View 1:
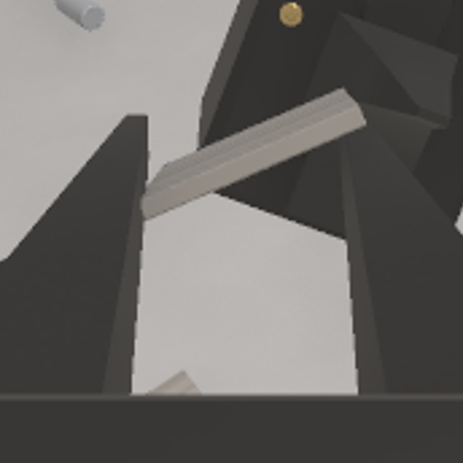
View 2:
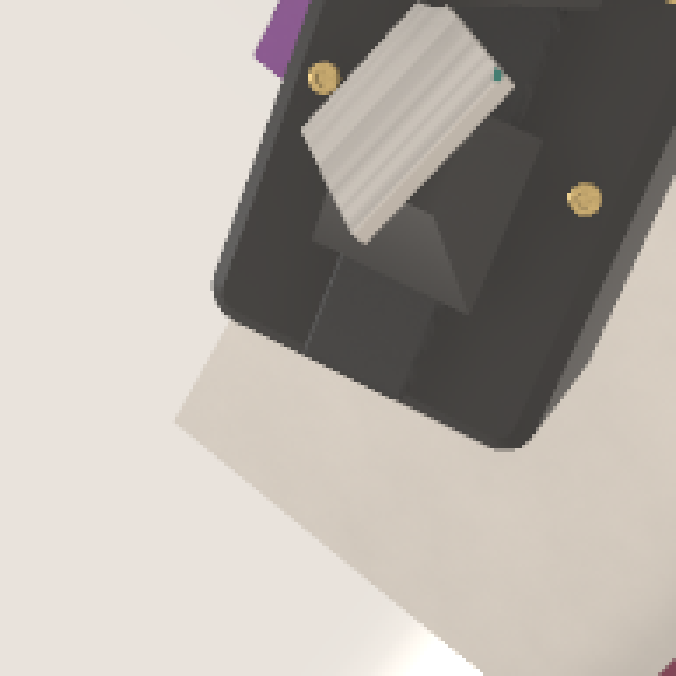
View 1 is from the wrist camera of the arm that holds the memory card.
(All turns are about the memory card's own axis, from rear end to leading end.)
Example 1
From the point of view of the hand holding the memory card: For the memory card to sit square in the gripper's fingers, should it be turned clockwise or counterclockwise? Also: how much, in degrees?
clockwise, 23.0°
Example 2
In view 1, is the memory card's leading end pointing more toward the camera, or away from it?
away
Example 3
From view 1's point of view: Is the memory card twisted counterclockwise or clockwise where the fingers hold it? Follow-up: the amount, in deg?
counterclockwise, 23.0°
